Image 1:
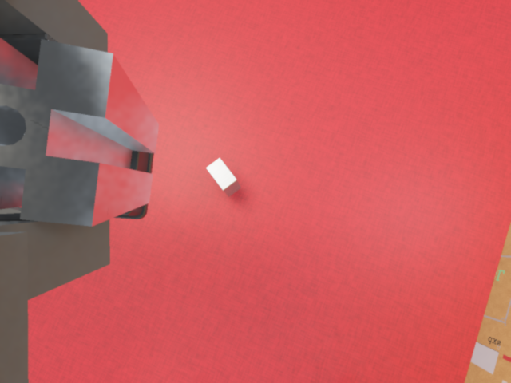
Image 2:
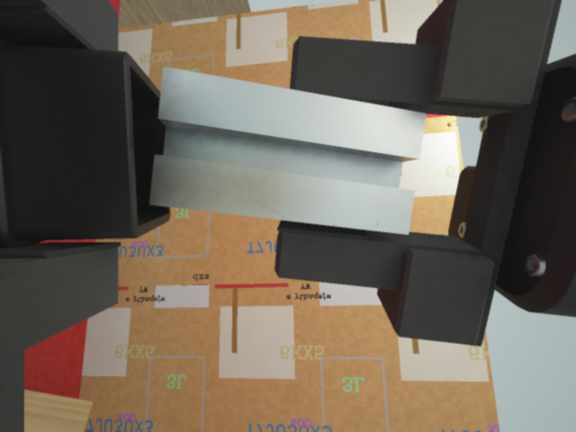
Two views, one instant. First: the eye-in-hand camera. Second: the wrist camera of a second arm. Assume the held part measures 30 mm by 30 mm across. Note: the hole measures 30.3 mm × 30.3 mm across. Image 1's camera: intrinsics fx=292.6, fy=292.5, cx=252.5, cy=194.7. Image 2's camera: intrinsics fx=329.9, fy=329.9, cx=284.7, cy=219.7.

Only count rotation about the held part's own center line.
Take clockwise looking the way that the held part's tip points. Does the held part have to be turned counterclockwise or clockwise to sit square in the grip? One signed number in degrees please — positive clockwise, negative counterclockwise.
-8.0
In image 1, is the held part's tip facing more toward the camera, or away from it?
away
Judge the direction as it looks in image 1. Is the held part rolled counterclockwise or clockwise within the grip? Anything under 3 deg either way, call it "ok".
clockwise
